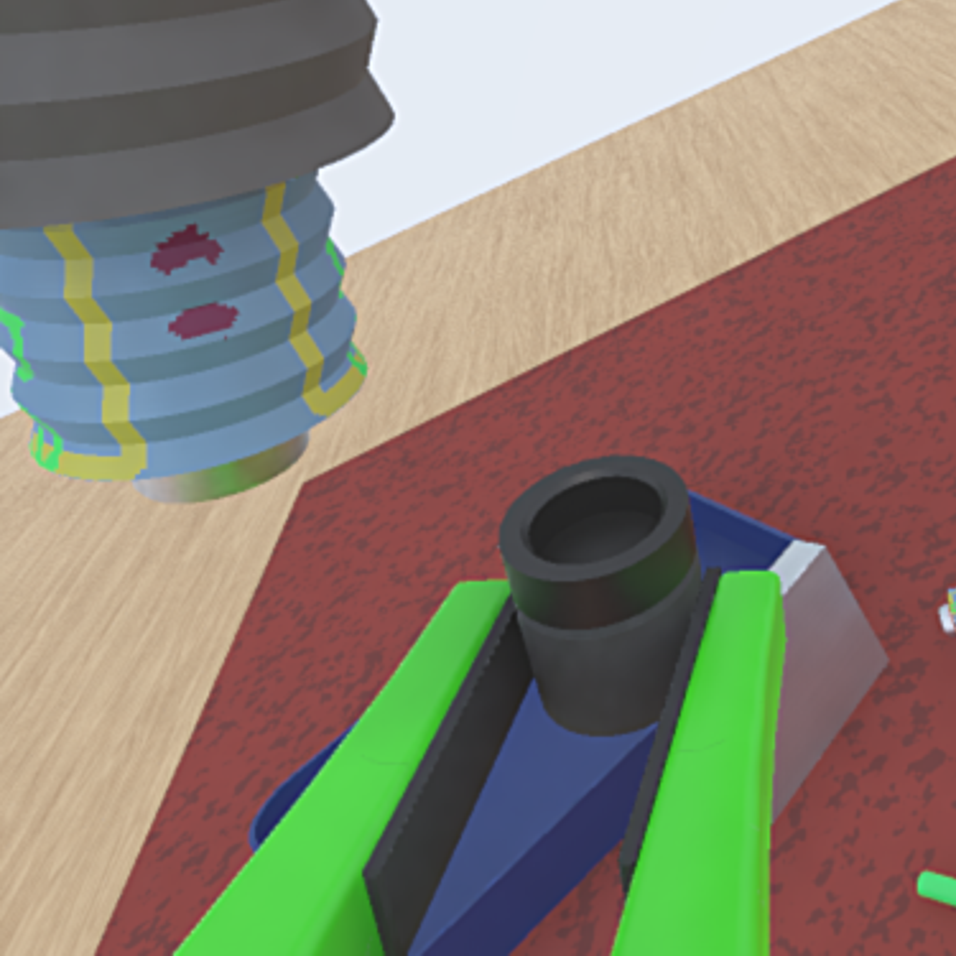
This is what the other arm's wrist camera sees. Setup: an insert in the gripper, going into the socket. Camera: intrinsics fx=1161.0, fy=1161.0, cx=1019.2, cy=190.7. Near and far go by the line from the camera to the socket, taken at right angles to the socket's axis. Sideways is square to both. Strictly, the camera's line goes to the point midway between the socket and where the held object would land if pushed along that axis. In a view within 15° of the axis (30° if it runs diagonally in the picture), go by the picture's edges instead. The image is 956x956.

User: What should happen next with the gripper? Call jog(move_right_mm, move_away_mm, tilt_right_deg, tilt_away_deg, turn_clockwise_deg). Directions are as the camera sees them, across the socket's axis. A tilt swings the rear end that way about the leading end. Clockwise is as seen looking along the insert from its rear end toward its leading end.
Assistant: jog(27.2, 8.7, -4, -4, 0)
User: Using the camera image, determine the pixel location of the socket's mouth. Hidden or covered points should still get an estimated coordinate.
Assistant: [595, 513]
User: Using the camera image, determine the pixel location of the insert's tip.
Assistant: [225, 460]
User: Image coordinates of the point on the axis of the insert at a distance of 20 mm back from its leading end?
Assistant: [164, 230]
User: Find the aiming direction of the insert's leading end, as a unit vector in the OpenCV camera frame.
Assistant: [-0.02, 0.93, 0.36]
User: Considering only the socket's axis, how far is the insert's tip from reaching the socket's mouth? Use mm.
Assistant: 25.6 mm
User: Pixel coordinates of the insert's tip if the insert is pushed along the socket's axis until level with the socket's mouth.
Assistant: [313, 685]
